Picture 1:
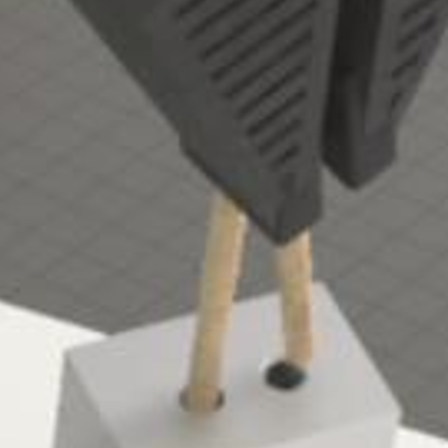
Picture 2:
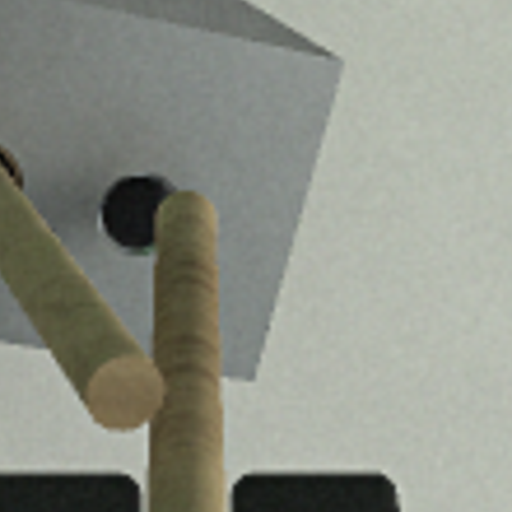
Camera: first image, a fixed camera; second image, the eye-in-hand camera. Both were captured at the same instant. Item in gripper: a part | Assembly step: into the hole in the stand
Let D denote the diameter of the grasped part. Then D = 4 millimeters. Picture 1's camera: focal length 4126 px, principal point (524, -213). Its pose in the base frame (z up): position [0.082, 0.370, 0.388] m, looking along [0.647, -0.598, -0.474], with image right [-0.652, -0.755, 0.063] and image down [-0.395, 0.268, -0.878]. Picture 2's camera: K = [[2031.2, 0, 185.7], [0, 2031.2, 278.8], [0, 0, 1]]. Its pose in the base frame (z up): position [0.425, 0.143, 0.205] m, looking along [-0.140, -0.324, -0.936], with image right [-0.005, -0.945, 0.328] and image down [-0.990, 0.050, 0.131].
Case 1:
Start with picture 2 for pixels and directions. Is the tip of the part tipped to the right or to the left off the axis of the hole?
Right
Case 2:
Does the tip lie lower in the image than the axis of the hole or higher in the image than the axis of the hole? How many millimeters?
0 mm
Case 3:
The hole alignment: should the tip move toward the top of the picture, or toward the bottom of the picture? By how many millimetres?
0 mm
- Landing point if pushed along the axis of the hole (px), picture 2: (176, 207)
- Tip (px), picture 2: (186, 217)
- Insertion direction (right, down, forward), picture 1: [-0.15, 0.78, 0.61]
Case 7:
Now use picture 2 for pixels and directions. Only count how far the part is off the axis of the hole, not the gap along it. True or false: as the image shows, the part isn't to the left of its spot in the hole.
True
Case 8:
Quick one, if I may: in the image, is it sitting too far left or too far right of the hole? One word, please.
right
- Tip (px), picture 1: (300, 350)
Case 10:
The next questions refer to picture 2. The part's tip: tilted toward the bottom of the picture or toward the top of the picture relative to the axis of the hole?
Up
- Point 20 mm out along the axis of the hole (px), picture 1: (302, 261)
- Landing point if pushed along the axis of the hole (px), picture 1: (297, 364)
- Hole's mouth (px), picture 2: (139, 214)
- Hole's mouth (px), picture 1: (283, 373)
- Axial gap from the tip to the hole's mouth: 2 mm
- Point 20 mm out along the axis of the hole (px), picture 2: (229, 311)
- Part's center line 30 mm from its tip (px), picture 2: (186, 436)
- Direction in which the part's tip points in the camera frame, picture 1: [-0.01, 0.60, 0.80]
